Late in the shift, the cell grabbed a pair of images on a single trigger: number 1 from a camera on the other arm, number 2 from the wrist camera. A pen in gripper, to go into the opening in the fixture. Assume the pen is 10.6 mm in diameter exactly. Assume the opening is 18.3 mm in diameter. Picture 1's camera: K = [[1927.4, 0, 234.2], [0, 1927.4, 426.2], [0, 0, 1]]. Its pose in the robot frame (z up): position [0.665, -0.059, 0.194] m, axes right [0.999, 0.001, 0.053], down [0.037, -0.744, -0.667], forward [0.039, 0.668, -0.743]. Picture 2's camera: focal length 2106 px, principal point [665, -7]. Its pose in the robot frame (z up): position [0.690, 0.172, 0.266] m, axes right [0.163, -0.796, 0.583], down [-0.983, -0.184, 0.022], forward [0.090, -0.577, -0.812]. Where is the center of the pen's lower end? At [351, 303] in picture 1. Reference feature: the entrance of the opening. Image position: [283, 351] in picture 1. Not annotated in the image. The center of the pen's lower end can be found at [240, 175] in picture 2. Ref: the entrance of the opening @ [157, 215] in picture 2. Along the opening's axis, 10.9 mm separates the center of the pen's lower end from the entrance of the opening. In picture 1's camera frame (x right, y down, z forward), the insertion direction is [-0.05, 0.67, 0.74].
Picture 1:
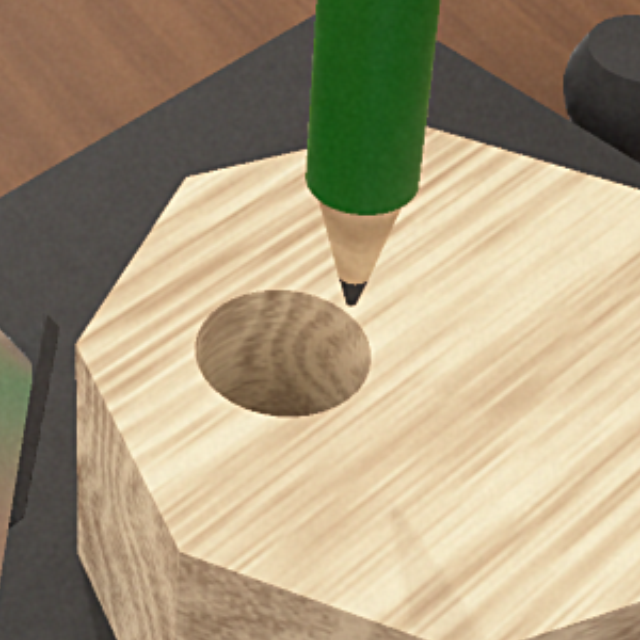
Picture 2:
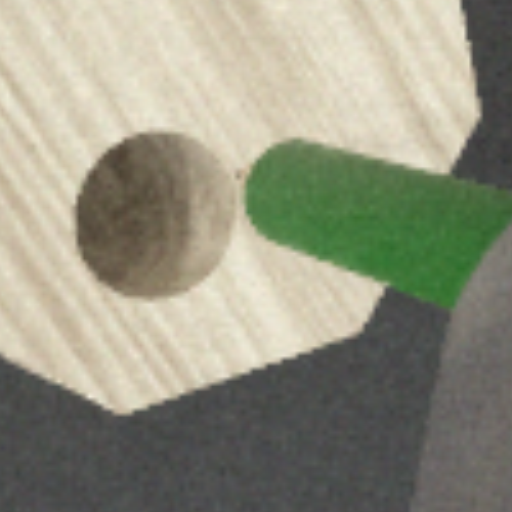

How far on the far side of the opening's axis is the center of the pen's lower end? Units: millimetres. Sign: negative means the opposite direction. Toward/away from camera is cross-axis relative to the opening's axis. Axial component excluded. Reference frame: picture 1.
-3
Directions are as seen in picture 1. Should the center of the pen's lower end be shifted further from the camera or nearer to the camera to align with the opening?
Further
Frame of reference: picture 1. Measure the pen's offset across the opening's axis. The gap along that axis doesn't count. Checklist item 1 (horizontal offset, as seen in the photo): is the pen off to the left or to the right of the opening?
Right
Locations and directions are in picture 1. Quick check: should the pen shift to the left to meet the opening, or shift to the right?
It should shift to the left.
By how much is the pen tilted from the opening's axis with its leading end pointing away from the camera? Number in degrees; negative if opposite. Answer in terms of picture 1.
-3
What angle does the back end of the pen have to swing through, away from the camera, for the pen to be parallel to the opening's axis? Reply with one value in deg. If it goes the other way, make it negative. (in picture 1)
-3
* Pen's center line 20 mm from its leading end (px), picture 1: [366, 135]
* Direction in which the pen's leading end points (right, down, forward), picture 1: [-0.03, 0.71, 0.70]
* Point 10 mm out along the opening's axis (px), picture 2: [194, 225]
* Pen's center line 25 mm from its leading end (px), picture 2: [334, 205]
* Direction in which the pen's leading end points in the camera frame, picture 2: [-0.53, -0.04, 0.85]
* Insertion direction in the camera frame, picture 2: [-0.58, -0.02, 0.81]
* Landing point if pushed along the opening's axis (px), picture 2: [198, 166]
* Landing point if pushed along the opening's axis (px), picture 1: [340, 379]
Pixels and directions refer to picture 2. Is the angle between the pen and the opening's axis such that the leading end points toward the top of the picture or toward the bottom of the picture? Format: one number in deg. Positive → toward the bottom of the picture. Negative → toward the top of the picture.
-2
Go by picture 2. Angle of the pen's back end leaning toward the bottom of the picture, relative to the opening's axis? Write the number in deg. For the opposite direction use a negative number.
+2
